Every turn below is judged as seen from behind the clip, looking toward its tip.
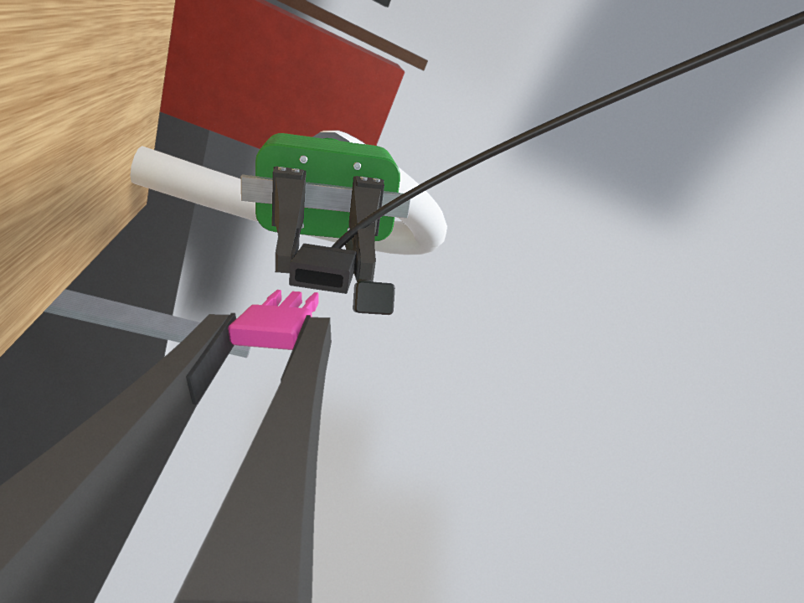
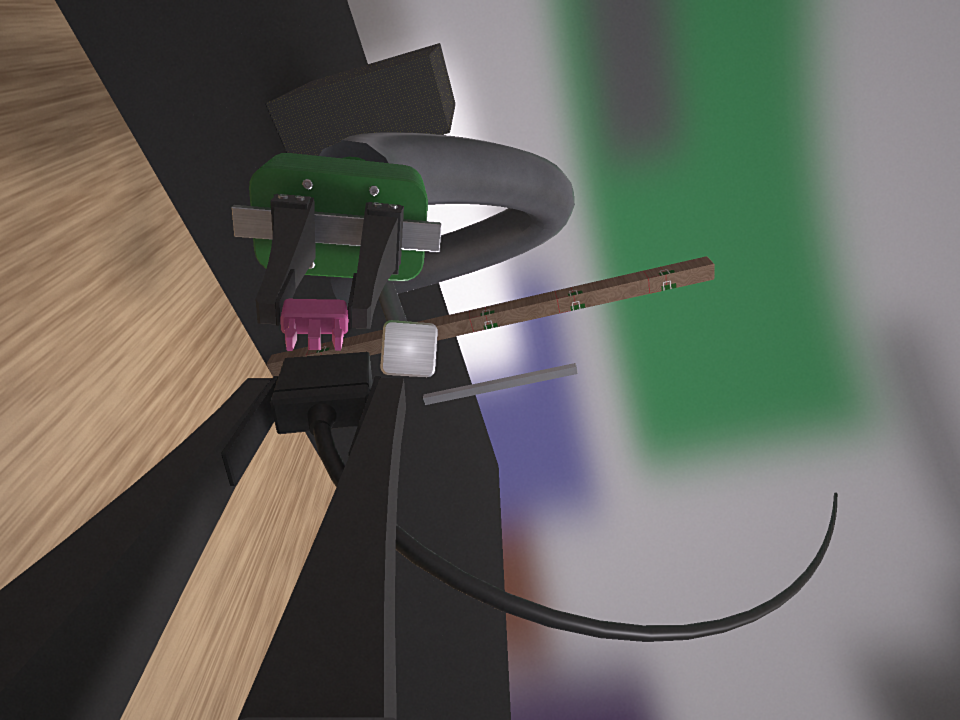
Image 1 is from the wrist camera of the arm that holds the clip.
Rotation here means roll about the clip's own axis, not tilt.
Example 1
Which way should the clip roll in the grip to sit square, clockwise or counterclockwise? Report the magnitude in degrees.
0°
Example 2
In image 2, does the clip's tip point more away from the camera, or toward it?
toward
